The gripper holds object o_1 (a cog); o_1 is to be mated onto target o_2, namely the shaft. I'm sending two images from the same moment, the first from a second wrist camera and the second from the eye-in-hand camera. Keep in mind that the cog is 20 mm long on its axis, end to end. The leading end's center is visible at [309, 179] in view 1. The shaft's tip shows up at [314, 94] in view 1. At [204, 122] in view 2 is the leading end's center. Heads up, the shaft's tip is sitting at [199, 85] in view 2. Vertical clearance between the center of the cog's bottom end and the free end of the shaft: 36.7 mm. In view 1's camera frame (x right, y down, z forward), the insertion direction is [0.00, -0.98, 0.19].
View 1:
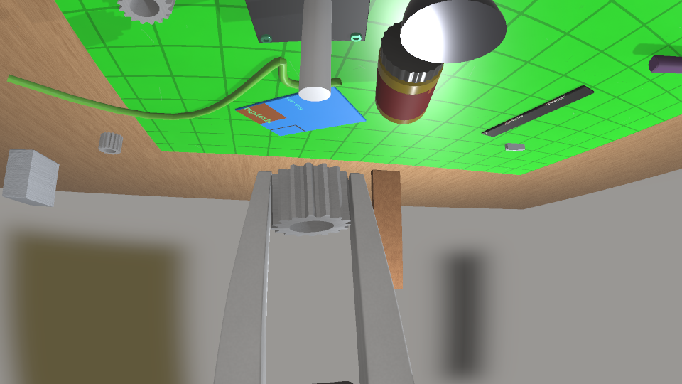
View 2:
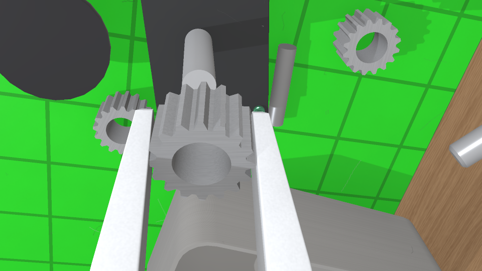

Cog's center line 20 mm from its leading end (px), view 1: [311, 226]
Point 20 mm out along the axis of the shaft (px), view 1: [313, 137]
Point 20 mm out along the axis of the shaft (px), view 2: [199, 108]
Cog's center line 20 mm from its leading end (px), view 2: [201, 164]
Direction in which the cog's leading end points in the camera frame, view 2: [-0.02, -0.65, 0.76]
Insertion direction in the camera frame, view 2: [-0.09, -0.52, 0.85]
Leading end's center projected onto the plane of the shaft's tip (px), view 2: [203, 77]
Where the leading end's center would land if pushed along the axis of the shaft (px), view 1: [311, 98]

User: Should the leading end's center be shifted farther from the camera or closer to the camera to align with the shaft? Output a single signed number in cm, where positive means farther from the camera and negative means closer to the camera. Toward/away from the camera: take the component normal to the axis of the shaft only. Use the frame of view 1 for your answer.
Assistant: -0.37

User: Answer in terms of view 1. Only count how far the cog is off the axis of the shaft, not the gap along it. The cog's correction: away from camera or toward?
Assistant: Toward the camera.

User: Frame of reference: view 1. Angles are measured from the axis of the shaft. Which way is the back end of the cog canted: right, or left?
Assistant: It's canted right.

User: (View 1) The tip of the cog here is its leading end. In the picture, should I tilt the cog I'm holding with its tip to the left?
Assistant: No

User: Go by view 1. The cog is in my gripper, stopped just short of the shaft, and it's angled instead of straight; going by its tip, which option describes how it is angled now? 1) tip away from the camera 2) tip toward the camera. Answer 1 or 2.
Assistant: 1

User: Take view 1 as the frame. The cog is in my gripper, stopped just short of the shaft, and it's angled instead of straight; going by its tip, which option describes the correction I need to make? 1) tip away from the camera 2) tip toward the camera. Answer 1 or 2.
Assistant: 2
